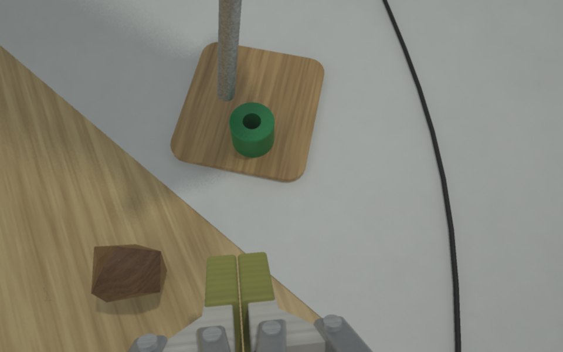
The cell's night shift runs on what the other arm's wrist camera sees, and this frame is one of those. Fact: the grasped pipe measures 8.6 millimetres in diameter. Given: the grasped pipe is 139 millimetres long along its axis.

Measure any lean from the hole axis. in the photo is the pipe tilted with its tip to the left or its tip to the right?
left

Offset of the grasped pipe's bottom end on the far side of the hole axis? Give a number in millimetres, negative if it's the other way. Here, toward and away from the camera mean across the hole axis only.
11

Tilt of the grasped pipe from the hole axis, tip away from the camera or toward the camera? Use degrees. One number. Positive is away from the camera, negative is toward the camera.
-4

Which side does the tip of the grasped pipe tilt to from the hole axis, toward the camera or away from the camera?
toward

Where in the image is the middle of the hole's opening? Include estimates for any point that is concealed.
[251, 121]

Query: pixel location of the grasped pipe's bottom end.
[226, 94]

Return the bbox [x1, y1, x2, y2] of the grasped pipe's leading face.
[217, 87, 234, 101]

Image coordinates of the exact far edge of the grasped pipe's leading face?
[225, 87]

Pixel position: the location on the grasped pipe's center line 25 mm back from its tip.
[227, 58]

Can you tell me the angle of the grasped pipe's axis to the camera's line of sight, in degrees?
39

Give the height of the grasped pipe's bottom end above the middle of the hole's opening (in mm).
11

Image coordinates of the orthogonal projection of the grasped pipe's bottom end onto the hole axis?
[251, 110]

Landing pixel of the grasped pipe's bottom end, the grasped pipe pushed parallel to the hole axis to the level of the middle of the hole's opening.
[227, 106]
